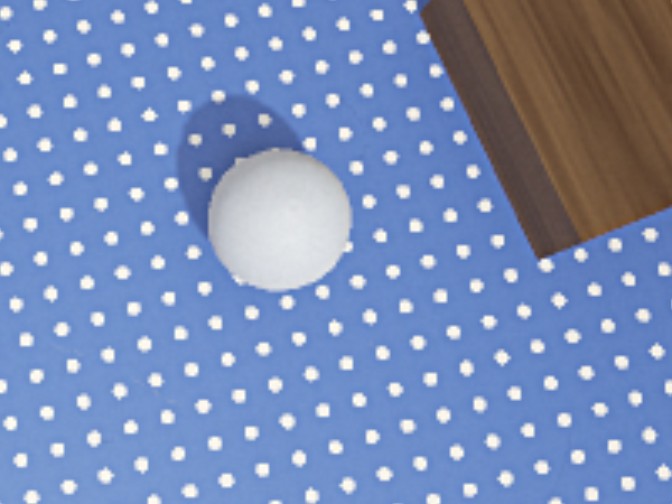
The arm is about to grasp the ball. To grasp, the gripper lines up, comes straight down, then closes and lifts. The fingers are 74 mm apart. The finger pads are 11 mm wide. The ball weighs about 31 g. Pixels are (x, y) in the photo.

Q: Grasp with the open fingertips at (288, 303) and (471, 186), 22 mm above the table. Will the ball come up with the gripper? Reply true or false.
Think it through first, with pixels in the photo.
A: Way in: a finger hits the ball at (279, 288).
Answer: false
